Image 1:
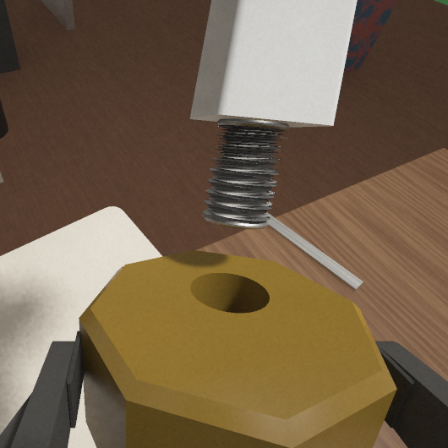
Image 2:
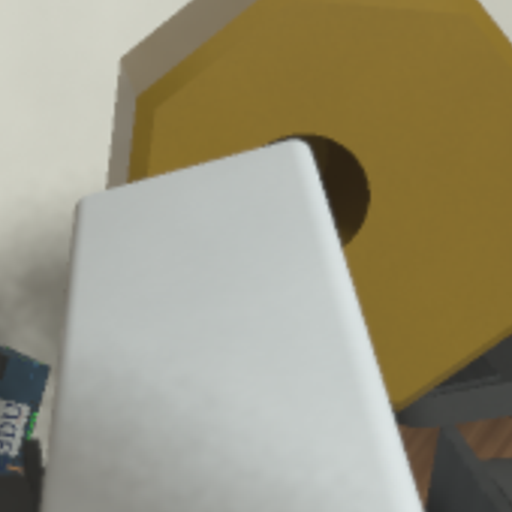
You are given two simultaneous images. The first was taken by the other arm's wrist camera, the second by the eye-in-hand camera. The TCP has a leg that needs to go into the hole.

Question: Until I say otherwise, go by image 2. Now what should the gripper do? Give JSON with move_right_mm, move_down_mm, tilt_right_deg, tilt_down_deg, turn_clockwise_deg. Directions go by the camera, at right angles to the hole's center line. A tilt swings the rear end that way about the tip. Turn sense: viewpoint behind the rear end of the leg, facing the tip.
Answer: {"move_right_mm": 12.7, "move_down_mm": -0.2, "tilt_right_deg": 7, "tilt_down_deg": 3, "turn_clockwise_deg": 0}
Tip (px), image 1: (234, 221)
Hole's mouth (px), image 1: (228, 290)
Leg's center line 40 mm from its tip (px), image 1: (269, 34)
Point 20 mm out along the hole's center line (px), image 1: (240, 204)
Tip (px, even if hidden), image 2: (212, 226)
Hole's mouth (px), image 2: (301, 199)
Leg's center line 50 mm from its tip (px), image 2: (230, 379)
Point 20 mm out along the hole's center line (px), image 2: (339, 249)
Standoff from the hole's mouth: 12.1 mm
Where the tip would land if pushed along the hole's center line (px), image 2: (199, 198)
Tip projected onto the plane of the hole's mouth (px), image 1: (228, 265)
